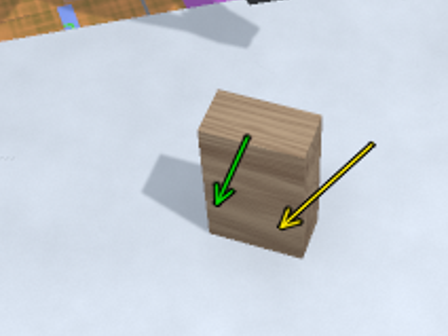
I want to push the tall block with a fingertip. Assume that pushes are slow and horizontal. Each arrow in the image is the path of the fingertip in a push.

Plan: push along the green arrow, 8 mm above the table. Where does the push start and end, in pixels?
From (247, 137) to (217, 203)

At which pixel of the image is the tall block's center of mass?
(262, 178)

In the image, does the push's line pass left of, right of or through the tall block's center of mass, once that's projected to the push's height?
Left of it

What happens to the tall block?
It slides, and turns counterclockwise by about 40° (seen from above).
